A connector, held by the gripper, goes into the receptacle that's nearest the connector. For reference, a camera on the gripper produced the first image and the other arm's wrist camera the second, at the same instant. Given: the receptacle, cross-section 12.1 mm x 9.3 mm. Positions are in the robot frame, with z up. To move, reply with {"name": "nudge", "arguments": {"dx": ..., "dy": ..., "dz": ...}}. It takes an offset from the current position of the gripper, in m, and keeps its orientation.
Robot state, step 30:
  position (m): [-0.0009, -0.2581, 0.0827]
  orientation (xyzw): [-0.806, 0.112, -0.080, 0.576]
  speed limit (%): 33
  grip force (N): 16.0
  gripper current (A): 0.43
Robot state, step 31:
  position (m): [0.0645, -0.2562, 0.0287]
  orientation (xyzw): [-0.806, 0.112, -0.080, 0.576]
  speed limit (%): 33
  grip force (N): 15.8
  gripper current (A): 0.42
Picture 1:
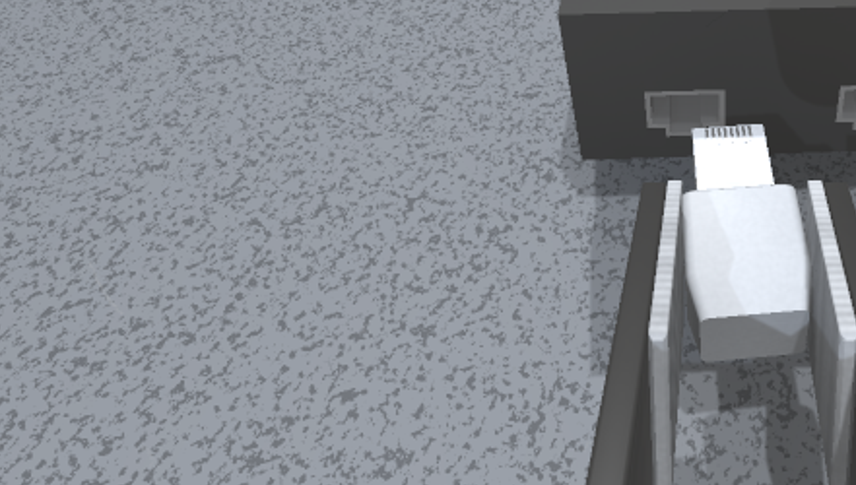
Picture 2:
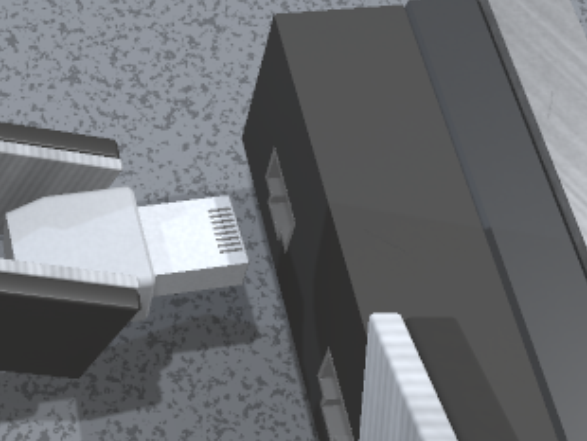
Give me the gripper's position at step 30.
[-0.0009, -0.2581, 0.0827]
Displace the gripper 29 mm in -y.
{"name": "nudge", "arguments": {"dx": 0.0000, "dy": -0.0290, "dz": 0.0000}}
